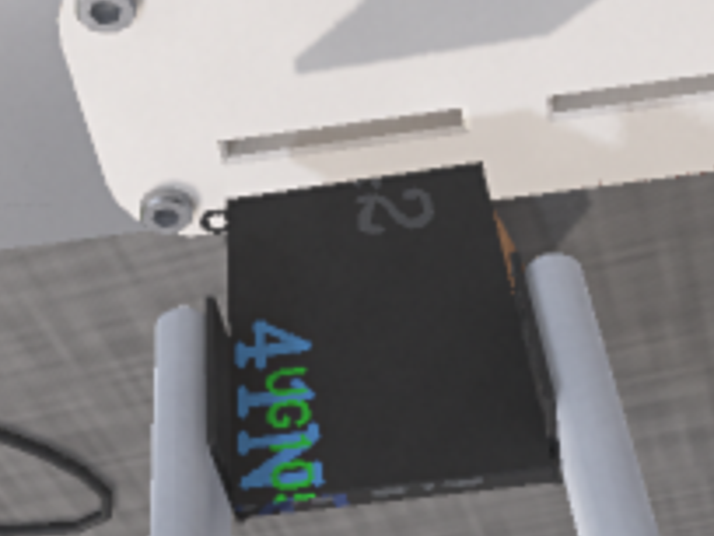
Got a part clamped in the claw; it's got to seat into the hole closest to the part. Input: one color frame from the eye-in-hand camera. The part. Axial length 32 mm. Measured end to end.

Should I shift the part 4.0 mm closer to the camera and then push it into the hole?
Not yet. That move goes the wrong way. Shift the part 4.0 mm farther from the camera. Then slide it straight in.
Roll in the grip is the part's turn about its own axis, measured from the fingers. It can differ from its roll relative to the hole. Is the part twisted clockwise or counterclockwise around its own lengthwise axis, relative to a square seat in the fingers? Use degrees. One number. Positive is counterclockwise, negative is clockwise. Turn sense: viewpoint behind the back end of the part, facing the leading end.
-0.8
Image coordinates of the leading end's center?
[353, 186]
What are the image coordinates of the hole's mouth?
[343, 137]
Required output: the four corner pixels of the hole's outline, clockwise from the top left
[224, 144], [462, 112], [464, 129], [228, 161]
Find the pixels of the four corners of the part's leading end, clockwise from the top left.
[225, 197], [481, 159], [483, 175], [229, 212]
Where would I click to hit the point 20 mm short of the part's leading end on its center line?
[375, 362]
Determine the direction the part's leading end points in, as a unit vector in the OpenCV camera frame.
[0.00, -0.63, 0.78]
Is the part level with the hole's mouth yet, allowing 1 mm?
no
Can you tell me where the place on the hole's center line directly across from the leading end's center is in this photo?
[353, 216]
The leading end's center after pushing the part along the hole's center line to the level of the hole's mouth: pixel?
[343, 107]
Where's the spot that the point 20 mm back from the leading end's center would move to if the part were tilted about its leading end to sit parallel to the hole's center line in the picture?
[375, 362]
